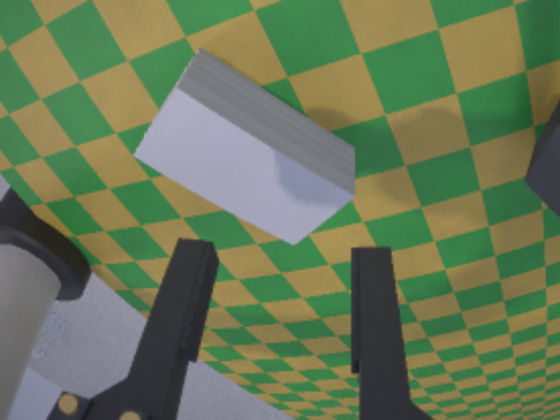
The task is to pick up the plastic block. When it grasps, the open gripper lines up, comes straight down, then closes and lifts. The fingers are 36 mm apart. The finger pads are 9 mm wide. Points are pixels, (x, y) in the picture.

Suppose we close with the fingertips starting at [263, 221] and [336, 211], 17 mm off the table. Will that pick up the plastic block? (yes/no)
no
